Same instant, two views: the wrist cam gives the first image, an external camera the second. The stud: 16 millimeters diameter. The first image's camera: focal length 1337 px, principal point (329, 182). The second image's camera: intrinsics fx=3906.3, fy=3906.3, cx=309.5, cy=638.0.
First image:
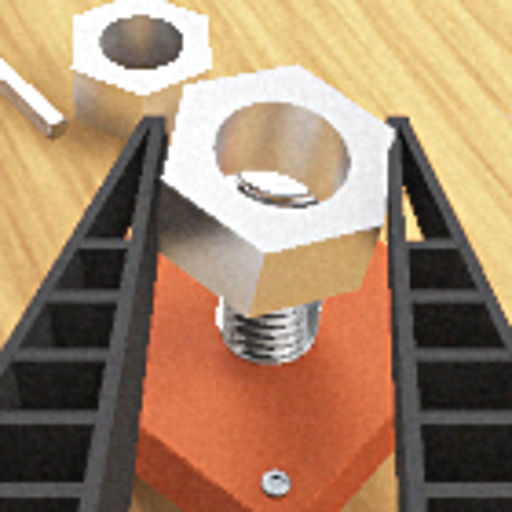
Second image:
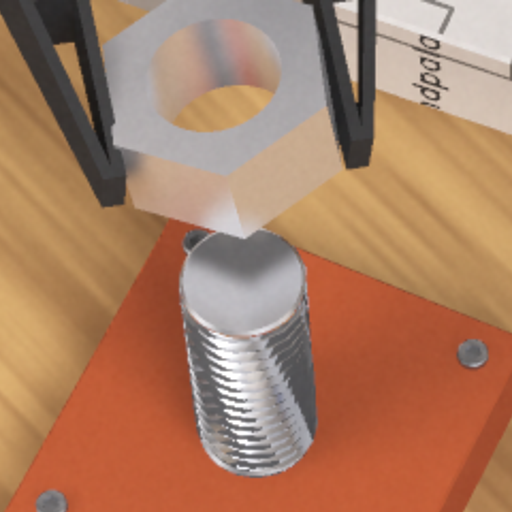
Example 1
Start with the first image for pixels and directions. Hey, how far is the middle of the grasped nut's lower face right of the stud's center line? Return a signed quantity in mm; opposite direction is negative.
-1.9

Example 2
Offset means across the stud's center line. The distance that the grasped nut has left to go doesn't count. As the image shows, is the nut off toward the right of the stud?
No
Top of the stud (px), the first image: (285, 154)
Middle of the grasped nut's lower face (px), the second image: (232, 140)

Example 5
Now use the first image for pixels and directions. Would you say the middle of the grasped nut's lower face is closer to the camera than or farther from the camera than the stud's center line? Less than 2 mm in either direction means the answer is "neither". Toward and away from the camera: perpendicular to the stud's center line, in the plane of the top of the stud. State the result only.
Closer
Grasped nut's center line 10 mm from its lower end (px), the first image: (277, 172)
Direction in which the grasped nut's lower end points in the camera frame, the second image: [0.15, 0.46, 0.87]

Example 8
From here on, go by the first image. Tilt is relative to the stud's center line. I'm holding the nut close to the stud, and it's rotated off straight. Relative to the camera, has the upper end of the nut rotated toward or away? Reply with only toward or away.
toward

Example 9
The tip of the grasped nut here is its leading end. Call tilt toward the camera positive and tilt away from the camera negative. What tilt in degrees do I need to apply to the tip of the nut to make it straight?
+4°
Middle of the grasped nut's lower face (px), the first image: (264, 222)

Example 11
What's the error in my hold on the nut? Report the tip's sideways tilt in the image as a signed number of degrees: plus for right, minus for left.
-6°
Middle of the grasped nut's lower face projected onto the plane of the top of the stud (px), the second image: (234, 159)
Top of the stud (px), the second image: (242, 279)
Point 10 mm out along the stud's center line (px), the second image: (238, 237)
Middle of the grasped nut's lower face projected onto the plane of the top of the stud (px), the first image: (262, 246)
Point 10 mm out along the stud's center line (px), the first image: (290, 100)

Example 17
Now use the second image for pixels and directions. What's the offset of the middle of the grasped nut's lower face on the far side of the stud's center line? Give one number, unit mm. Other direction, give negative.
+16.9

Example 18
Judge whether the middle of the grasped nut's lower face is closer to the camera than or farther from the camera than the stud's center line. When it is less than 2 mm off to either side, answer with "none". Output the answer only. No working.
Farther
